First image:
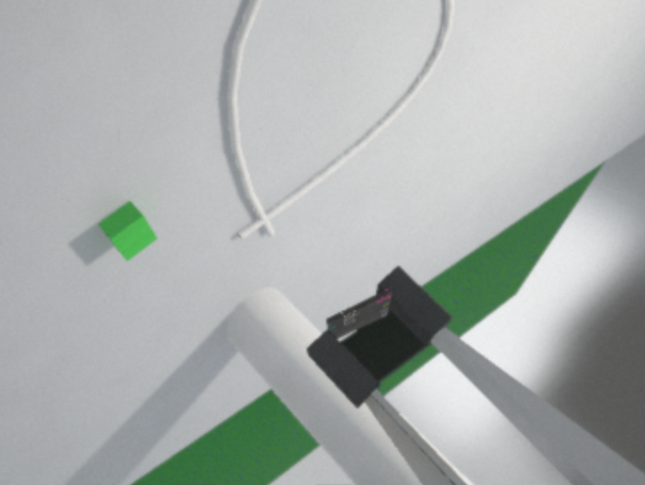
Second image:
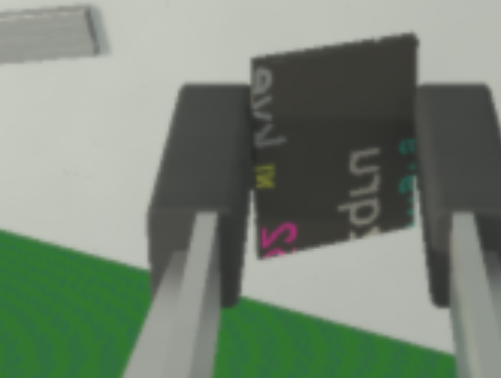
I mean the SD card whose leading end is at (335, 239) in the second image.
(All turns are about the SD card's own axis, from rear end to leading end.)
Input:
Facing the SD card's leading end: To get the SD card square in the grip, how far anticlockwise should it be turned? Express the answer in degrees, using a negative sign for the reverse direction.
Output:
16
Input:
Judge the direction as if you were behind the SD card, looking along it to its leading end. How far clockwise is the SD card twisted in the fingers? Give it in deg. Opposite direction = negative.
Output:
-16
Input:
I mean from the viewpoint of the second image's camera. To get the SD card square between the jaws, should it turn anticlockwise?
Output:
no
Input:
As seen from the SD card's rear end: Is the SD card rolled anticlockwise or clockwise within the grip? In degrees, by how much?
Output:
anticlockwise, 16°
